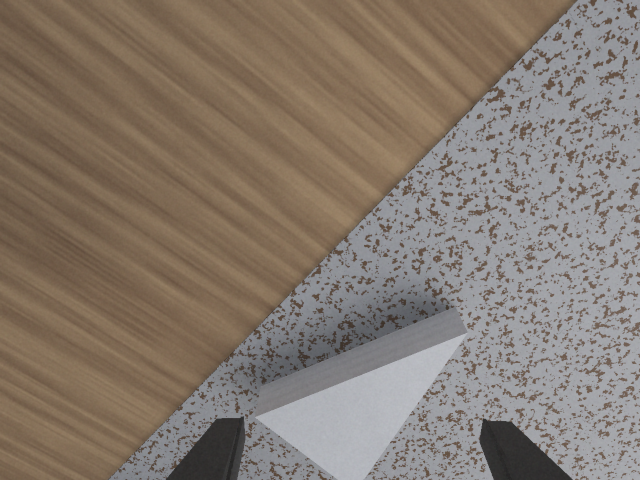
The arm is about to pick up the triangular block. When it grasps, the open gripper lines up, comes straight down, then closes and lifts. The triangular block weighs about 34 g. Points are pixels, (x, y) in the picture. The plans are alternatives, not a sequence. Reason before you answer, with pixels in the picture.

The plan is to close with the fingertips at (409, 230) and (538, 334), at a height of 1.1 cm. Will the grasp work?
Way in: clear.
Between the pads: nothing. They close 1.0 cm to the side of it.
Answer: No.

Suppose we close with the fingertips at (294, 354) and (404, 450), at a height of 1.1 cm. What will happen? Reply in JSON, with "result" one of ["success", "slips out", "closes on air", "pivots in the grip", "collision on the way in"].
Way in: clear.
The fingers overlap it by 0.7 cm from their tips.
Width at the pads: 3.8 cm
Once gripped, the pads press on it about 20° from head-on.
Weight: about 34 g
Center of mass: (354, 402), 0.1 cm horizontally from the middle of where it's gripped
The pads can hold that.
Answer: {"result": "success"}
